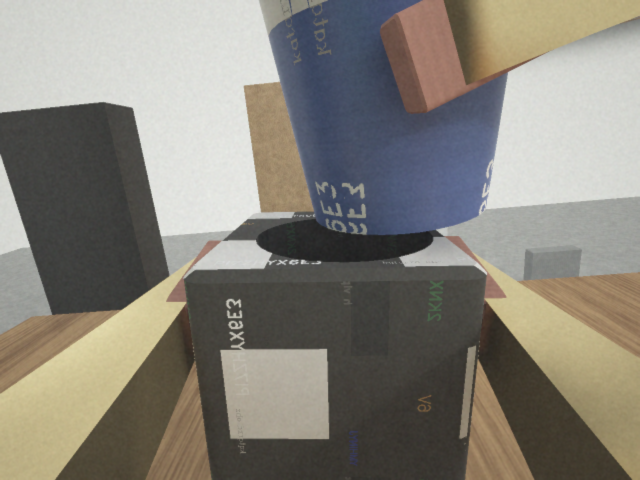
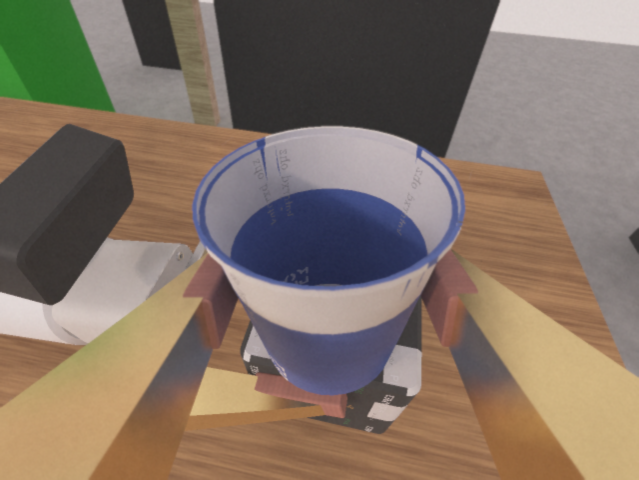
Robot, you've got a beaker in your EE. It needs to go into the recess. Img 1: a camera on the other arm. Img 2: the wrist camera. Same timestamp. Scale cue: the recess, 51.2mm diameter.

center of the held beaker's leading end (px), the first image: (396, 206)
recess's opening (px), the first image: (343, 234)
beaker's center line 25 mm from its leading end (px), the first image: (391, 118)
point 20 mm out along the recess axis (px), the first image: (342, 165)
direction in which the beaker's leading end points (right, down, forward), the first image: [0.13, 0.93, 0.33]
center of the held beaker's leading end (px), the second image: (329, 332)
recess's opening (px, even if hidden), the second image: (328, 304)
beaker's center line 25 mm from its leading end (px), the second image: (328, 292)
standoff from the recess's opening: 7.4 mm
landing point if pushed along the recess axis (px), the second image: (328, 340)
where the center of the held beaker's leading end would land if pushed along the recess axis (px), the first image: (395, 230)
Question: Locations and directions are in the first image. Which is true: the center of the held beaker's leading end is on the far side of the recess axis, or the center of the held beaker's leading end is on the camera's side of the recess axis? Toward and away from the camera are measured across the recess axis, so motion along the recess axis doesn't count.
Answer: far side
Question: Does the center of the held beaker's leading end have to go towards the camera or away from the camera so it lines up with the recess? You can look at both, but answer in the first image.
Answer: towards
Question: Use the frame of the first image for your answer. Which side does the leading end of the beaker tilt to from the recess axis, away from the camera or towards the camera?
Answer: away
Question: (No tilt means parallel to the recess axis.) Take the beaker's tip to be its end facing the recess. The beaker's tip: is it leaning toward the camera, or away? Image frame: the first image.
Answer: away
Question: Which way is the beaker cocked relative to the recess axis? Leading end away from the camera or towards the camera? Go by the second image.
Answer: towards
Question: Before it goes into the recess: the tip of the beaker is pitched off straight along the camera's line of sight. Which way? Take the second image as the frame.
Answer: Toward the lens
